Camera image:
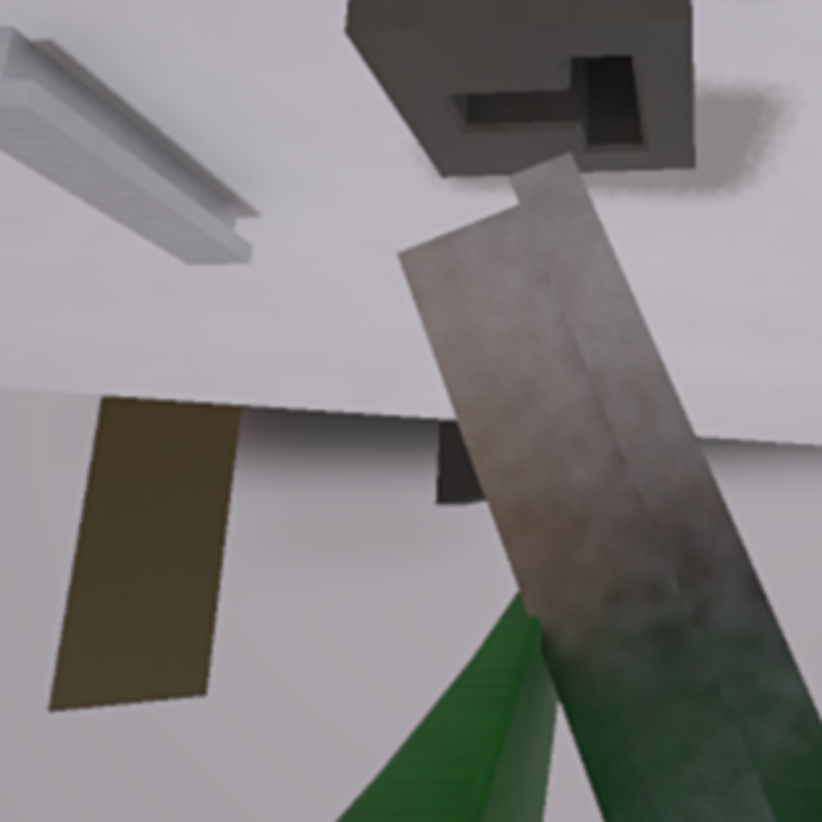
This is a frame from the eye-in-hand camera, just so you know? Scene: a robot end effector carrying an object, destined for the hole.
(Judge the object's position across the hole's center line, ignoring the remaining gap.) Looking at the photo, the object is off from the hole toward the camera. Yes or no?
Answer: Yes

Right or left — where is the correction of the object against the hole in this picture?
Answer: Right

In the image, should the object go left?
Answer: No

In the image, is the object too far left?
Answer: Yes

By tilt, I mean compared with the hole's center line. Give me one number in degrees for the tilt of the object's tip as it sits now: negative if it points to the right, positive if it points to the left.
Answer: +22°

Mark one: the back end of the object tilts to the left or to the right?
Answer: right
